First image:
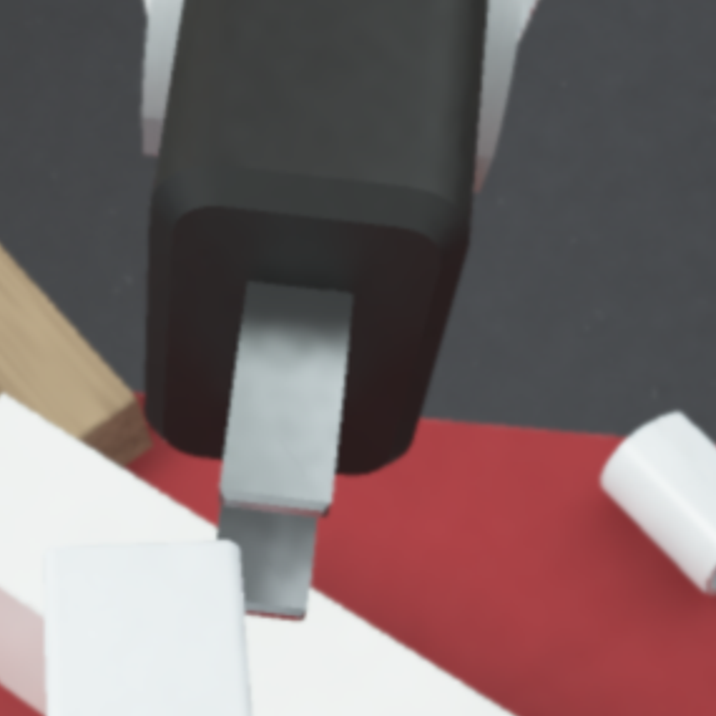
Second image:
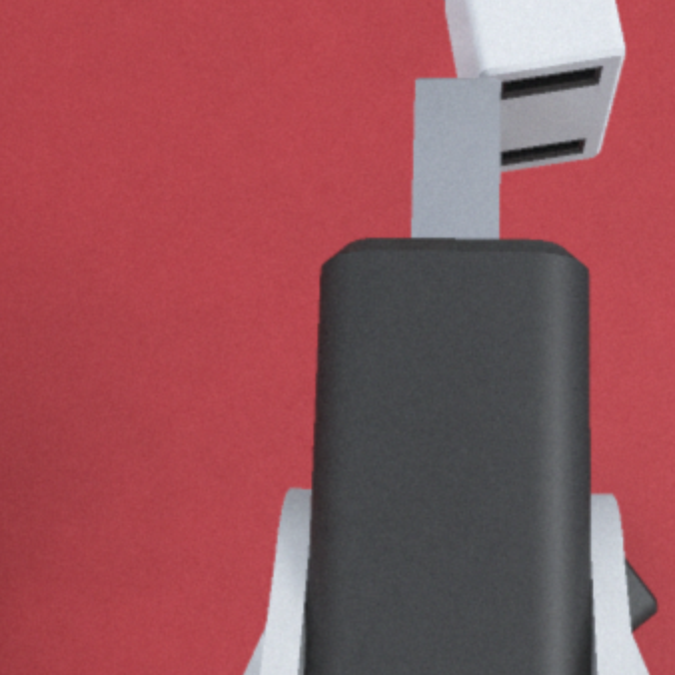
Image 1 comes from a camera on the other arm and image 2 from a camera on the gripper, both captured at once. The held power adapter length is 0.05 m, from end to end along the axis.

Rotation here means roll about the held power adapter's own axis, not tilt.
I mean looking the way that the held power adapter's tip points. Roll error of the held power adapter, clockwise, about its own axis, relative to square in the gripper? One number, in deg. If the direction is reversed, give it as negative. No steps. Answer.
0
